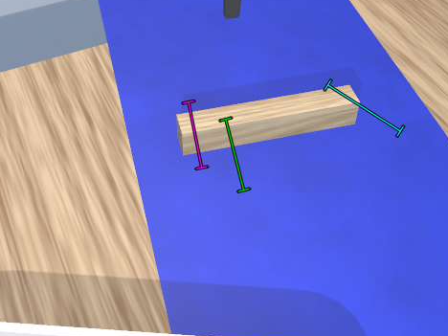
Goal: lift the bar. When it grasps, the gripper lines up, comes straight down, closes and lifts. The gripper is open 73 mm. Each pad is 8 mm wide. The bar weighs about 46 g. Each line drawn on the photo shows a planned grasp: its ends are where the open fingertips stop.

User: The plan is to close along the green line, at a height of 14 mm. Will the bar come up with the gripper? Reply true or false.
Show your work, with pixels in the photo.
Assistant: Open fingertips: (225, 119) and (243, 190)
Way in: a finger hits the bar at (221, 108).
Answer: false
